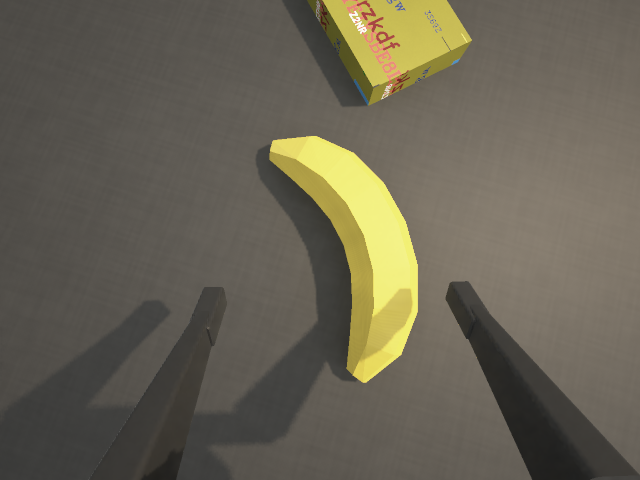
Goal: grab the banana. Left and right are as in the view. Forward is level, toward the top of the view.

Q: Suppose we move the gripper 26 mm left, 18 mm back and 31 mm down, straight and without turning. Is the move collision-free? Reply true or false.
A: false

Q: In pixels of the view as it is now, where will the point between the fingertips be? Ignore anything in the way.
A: (280, 327)

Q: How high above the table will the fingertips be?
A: 13 mm
